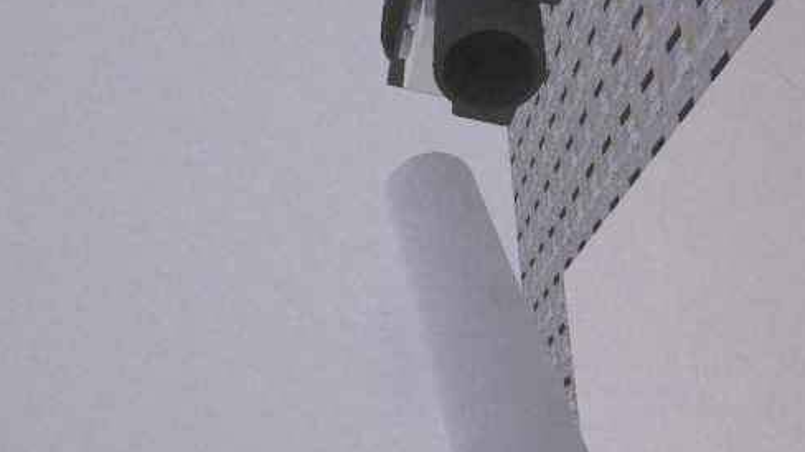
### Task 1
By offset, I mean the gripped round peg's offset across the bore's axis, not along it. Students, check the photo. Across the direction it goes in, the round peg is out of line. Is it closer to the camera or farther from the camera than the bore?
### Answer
Farther

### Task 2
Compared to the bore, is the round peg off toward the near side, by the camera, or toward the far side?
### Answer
Toward the far side, 11 mm.

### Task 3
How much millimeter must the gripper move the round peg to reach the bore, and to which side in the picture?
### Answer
8 mm to the right

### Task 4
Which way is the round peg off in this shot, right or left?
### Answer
It's off to the left.

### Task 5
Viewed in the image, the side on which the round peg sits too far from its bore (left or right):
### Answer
Left

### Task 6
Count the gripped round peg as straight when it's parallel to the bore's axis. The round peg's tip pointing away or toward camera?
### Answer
away

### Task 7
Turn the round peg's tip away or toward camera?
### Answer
toward

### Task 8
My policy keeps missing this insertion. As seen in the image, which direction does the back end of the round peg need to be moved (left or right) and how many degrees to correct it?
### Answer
Left, 13 degrees
